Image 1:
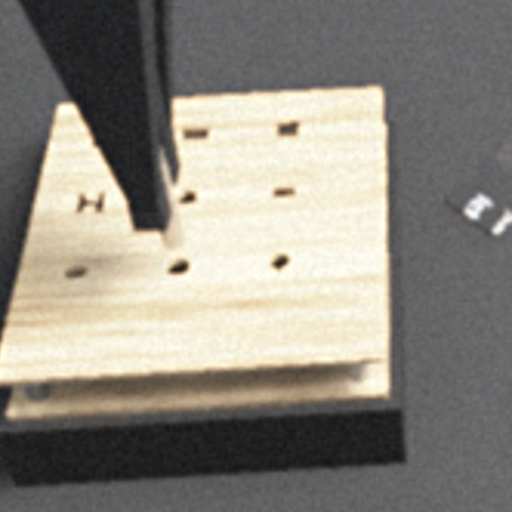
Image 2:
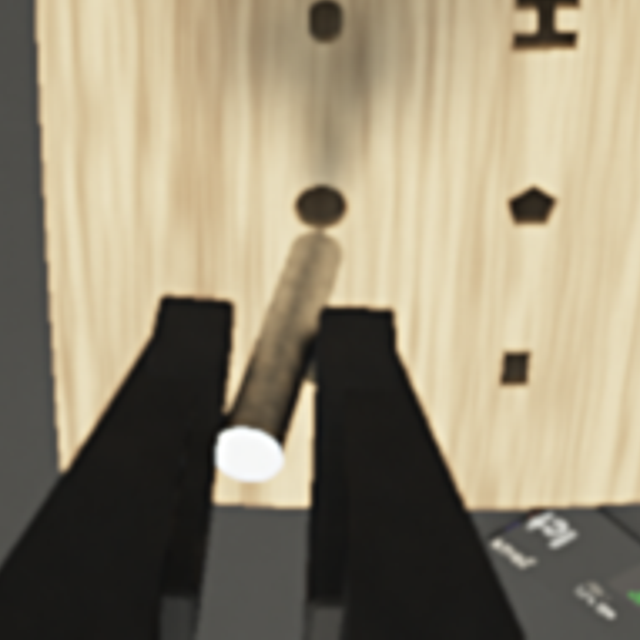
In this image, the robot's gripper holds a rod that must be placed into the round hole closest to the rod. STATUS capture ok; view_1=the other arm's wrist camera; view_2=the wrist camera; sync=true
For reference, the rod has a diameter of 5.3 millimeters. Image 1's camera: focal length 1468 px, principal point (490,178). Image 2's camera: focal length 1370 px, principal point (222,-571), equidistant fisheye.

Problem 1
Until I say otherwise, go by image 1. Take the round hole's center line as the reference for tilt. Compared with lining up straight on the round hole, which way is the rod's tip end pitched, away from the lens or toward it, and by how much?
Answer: Away from the lens, 6°

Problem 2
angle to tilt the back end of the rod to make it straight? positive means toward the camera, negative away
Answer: -6°

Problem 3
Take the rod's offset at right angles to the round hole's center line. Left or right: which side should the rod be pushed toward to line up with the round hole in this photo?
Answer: left

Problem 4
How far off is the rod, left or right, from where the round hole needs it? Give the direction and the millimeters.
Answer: 0.6 mm right
